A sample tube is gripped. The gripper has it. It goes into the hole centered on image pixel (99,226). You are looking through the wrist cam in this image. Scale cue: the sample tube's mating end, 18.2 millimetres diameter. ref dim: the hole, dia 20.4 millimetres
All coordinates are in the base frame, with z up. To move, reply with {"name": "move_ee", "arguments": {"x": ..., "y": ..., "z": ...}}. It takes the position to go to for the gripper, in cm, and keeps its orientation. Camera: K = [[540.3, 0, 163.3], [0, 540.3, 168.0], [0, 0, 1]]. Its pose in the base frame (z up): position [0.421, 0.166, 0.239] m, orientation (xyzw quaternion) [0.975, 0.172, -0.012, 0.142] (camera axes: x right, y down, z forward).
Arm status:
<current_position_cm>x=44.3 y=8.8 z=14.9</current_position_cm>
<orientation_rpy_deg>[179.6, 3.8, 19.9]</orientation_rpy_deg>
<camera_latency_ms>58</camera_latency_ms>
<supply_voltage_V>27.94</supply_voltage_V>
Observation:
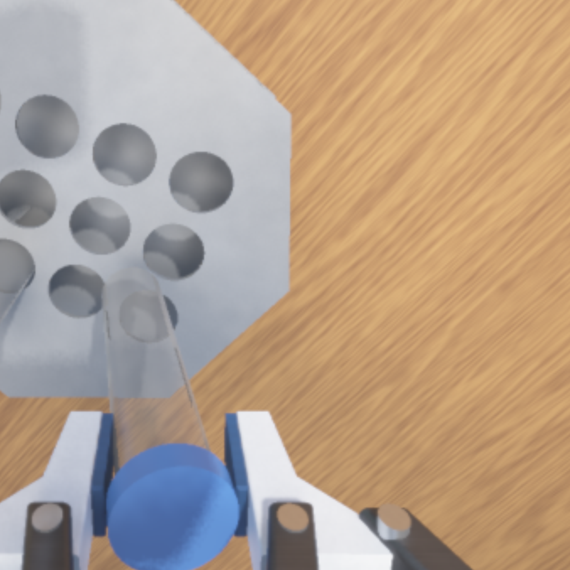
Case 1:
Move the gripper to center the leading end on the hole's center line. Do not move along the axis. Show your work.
Now at x=44.3 y=8.8 z=14.9
Move by x=-1.7 y=1.1 z=0.0
x: 44.3 - 1.7 = 42.6
y: 8.8 + 1.1 = 9.9
z: 14.9 + 0.0 = 14.9
So: {"name": "move_ee", "arguments": {"x": 42.6, "y": 9.9, "z": 14.9}}
